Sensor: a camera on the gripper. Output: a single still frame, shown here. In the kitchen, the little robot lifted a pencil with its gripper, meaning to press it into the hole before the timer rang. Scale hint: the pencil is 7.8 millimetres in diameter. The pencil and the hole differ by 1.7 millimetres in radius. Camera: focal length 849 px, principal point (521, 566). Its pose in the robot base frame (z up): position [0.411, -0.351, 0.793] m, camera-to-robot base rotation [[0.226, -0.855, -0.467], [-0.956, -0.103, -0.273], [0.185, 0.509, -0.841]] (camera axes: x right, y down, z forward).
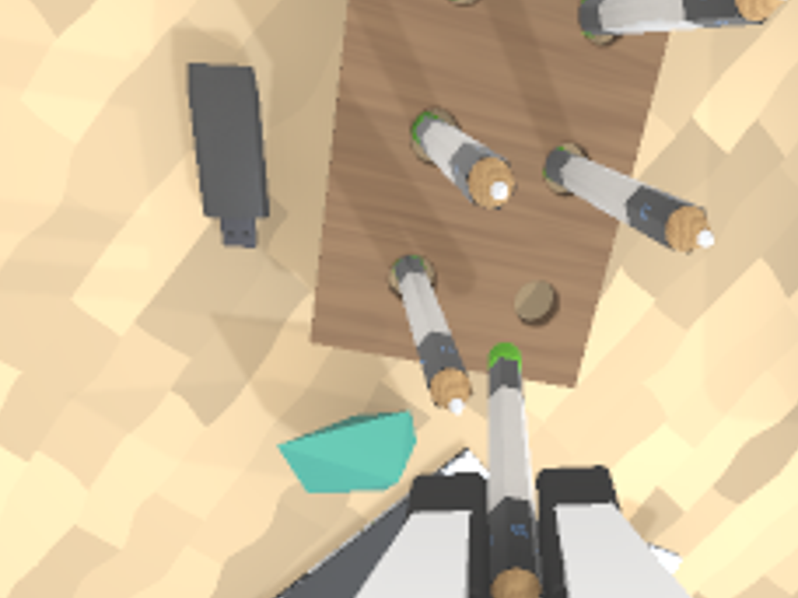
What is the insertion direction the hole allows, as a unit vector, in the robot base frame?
[0.00, 0.00, -1.00]
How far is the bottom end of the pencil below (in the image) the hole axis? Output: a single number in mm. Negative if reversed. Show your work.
Leading end at (504, 357), hole at (537, 304)
Gap along the axis ≈ 15.9 mm
Pushed straight in, it lands at (493, 338)
Its miss has a component of 31.9 px toward the bottom of the picture
Scale that way ≈ 4.0 px/mm
Offset = 31.9 / 4.0 = 8.0 mm
So: 8.0
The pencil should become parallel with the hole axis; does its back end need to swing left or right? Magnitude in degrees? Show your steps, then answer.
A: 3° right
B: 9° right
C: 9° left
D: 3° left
Leading end at (504, 357)
50 mm back along its center line: (508, 441)
If it were straight, that would be at (549, 437)
The difference has a component of 40.3 px left
At about 5.27 px/mm, that's 40.3 / 5.27 = 7.6 mm
Its back end leans asin(7.6 / 50) = 9° that way, so its leading end points right
So: B
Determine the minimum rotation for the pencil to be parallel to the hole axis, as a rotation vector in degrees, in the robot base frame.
[8, 2, 0]
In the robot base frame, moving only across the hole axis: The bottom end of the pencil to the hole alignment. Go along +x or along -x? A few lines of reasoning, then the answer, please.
Move right ≈ 11.0 mm, along [0.23, -0.97, 0.00]
Move toward the bottom of the picture ≈ -8.0 mm, along [-0.97, -0.23, 0.00]
x: 11.0 × 0.23 + -8.0 × -0.97 = 10.3 mm
So: +x
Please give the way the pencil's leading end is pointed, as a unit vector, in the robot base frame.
[0.04, -0.15, -0.99]
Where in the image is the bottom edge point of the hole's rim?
(536, 326)
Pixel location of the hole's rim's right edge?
(558, 303)
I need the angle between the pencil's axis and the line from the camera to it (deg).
18°
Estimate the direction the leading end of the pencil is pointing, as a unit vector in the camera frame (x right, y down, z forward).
[-0.03, -0.52, 0.85]
